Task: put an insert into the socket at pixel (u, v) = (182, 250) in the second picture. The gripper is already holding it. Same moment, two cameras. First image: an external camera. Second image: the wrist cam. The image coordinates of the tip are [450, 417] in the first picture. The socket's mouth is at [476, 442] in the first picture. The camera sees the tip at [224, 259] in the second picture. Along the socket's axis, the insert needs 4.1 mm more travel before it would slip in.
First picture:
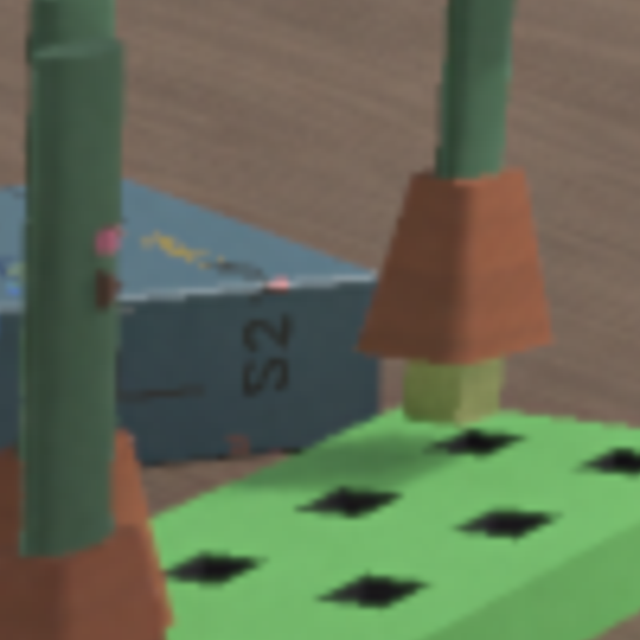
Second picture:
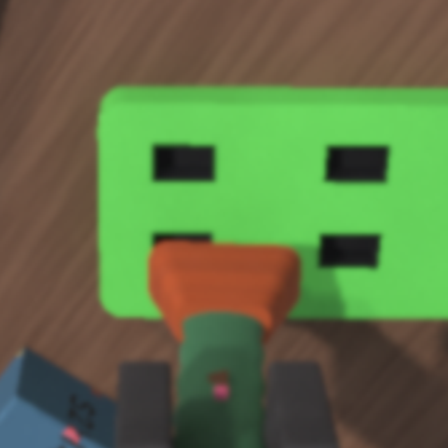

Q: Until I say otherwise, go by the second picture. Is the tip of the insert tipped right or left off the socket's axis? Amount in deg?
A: 3.9° right
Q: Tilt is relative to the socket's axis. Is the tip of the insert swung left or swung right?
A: It's swung right.
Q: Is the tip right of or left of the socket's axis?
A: right
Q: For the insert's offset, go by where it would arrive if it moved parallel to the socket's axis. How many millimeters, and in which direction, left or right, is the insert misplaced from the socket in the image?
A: 7.5 mm, right
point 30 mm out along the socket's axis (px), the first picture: [485, 156]
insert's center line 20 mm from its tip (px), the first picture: [464, 223]
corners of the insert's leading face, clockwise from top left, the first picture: [403, 419], [443, 408], [496, 415], [457, 427]
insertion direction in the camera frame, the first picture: [-0.04, 1.00, 0.09]
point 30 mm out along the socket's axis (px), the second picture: [186, 332]
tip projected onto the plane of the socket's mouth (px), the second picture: [223, 249]
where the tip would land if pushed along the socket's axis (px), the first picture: [449, 457]
